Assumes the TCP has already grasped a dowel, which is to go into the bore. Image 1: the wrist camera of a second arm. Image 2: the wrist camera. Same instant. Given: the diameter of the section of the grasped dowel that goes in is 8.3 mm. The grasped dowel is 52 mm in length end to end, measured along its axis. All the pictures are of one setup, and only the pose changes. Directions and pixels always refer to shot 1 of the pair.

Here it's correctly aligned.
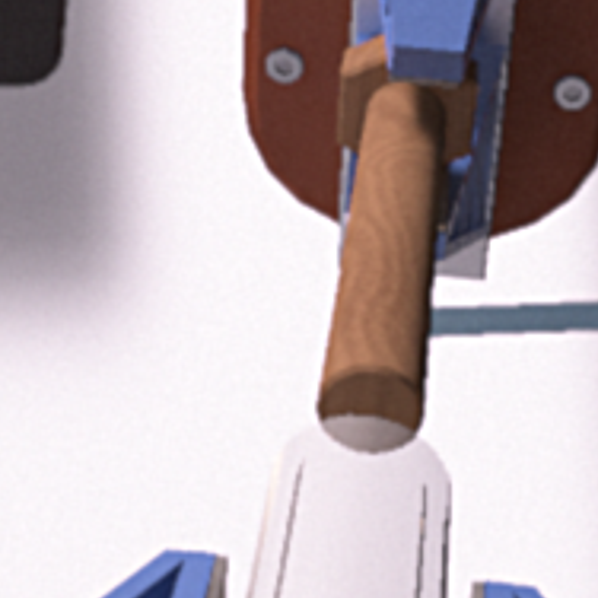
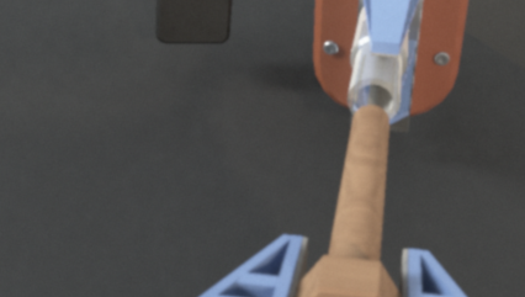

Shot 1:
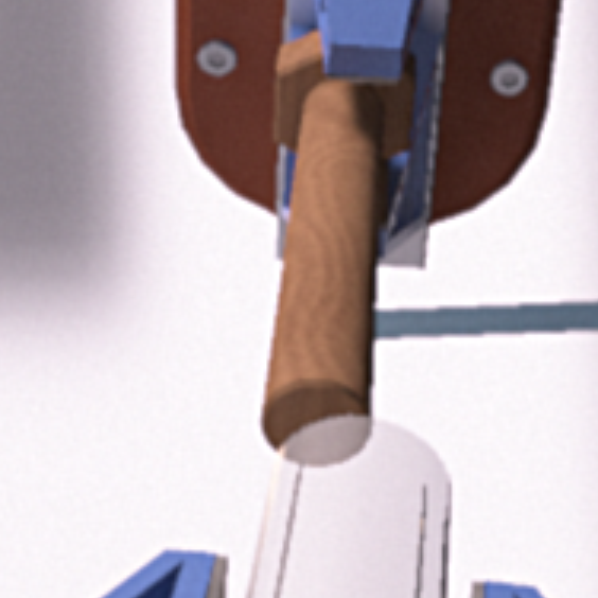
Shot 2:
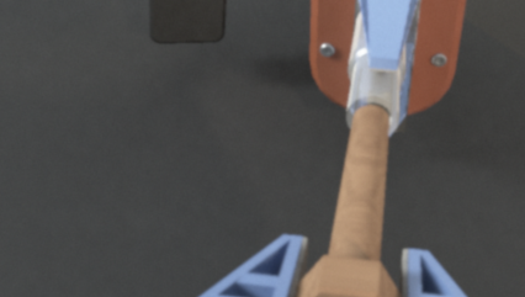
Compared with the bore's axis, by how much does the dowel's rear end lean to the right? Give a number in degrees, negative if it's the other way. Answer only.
-3
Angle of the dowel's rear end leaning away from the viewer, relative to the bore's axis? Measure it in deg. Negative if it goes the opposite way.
-1
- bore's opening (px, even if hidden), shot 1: [360, 489]
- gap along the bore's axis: 0.56 cm
